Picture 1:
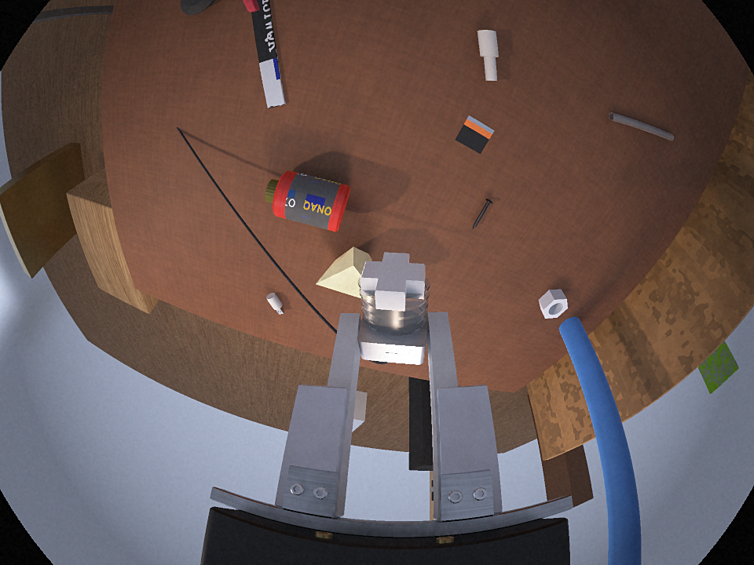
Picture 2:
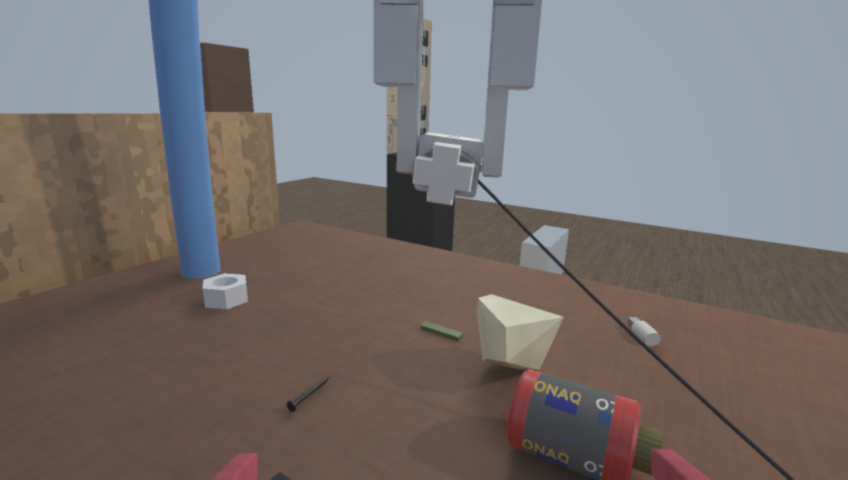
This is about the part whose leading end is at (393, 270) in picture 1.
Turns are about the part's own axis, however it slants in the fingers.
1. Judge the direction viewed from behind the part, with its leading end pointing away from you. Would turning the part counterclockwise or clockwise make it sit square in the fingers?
Clockwise
